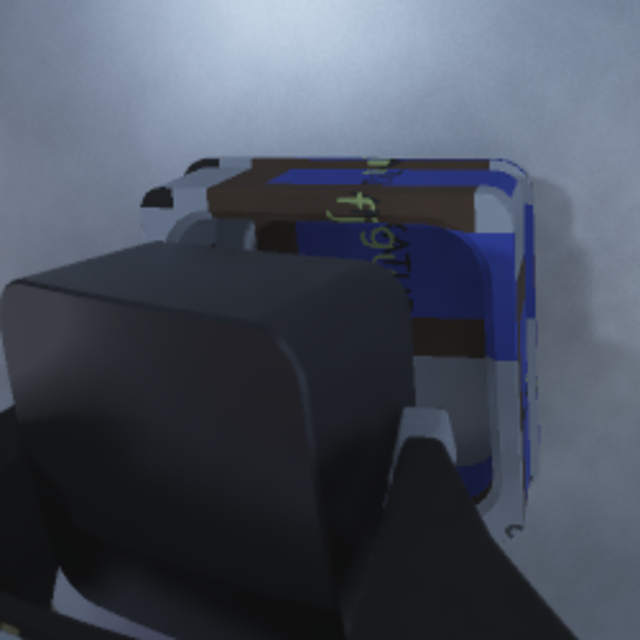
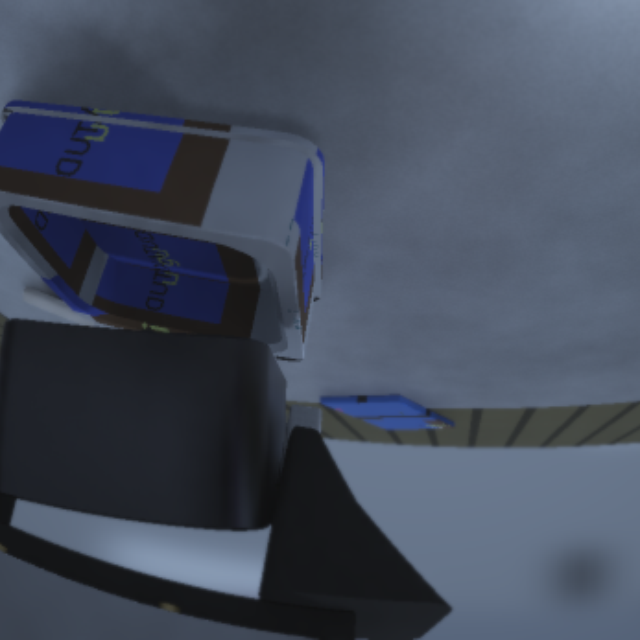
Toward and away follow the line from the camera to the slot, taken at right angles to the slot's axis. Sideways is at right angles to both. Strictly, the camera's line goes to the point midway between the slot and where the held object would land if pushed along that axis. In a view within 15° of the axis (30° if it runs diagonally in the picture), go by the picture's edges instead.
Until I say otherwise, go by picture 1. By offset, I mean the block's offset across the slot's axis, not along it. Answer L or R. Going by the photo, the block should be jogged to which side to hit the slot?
R

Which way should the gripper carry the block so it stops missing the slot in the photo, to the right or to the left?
It should carry it to the right.

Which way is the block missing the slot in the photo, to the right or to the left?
It's missing it to the left.

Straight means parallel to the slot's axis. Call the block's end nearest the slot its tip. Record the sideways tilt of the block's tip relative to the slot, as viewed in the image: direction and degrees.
Right, 10°

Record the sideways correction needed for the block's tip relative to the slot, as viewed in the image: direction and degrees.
Left, 10°
